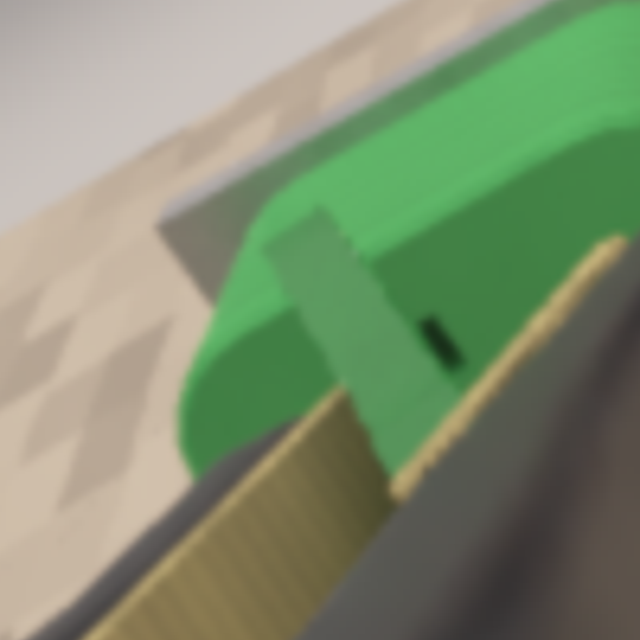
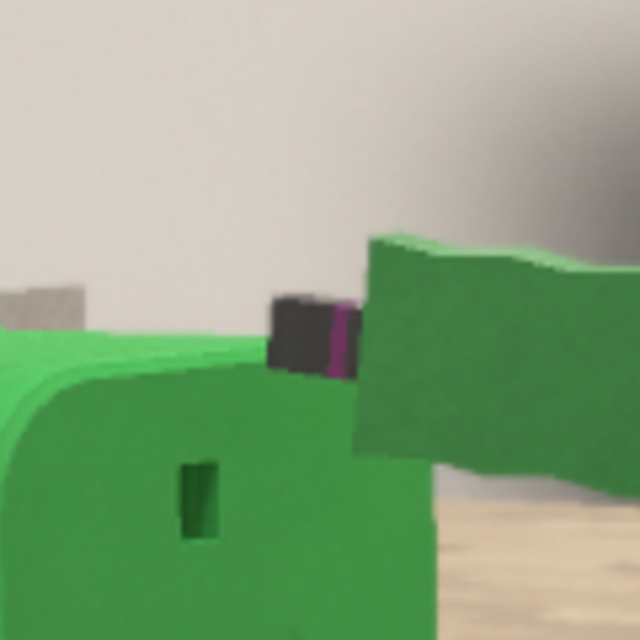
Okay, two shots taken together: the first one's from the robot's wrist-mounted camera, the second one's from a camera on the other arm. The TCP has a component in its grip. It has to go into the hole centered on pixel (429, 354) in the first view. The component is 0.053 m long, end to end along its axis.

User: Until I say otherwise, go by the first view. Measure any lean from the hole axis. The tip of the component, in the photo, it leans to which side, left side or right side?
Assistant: left
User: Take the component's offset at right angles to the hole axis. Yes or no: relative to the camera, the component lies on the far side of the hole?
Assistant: No
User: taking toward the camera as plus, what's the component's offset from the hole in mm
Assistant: +6 mm
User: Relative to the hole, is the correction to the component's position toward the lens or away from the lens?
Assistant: Away from the lens
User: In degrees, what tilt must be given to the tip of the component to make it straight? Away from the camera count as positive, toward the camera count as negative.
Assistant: -6°
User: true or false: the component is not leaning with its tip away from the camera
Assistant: false
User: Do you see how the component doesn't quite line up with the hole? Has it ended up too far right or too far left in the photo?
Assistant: It's ended up too far left.
